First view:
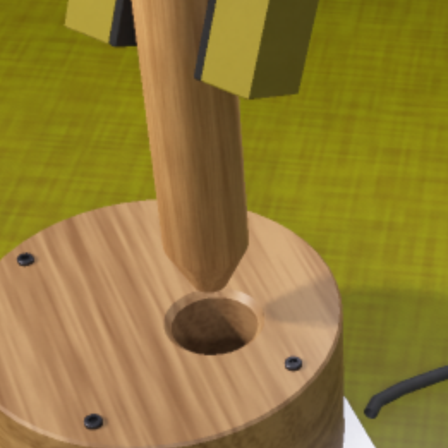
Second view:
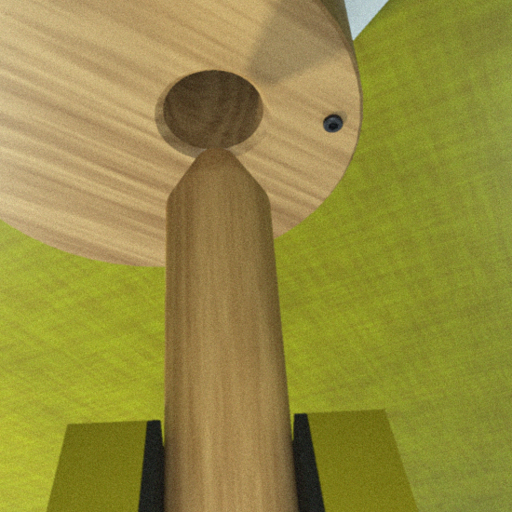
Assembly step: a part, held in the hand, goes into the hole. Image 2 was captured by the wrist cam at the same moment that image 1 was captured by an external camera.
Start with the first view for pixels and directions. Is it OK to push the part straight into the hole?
Yes. It's lined up and straight, so push it straight in.

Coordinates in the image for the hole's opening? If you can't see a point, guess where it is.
(214, 320)

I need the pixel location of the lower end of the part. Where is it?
(209, 281)

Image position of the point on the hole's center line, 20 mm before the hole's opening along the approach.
(209, 267)

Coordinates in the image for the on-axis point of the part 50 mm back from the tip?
(195, 132)

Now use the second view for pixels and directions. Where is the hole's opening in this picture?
(213, 117)

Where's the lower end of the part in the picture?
(216, 163)

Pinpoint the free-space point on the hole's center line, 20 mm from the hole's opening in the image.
(216, 177)

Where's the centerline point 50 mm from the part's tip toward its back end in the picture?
(224, 347)

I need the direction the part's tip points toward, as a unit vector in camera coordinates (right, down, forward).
[-0.06, -0.85, 0.53]

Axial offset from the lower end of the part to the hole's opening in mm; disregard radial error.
15.3 mm

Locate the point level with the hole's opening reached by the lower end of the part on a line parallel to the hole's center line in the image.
(214, 118)

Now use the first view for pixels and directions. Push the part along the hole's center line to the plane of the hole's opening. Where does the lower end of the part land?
(213, 321)
